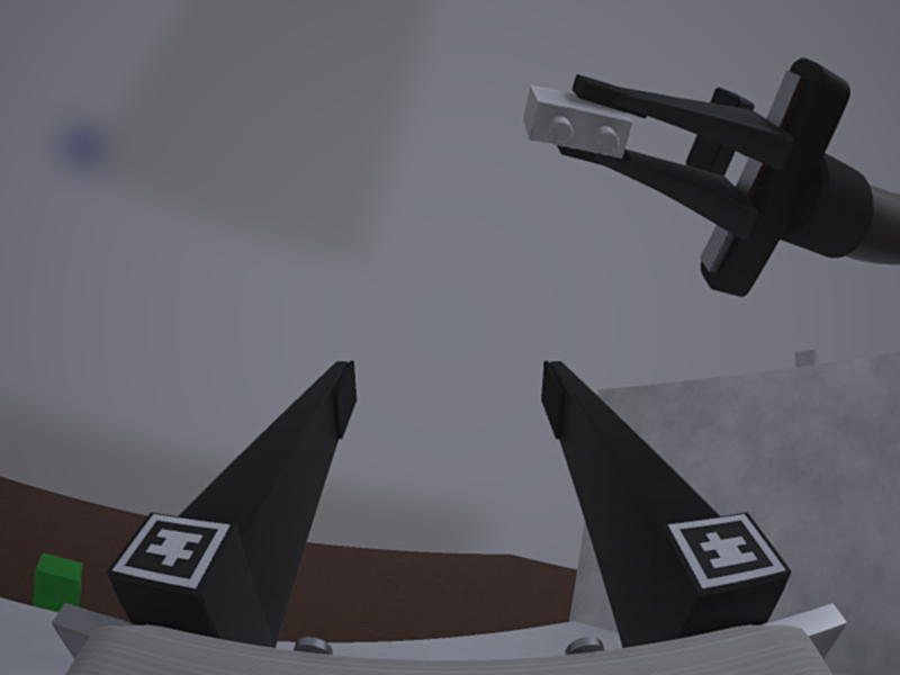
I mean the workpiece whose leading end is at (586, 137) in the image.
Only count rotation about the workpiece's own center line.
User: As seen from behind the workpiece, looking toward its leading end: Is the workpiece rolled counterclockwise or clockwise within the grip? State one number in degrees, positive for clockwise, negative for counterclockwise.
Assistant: +4
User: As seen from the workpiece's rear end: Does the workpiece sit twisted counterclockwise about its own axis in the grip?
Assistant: no
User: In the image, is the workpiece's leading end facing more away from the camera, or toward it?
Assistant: toward
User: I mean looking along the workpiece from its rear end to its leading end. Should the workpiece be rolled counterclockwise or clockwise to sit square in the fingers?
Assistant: counterclockwise
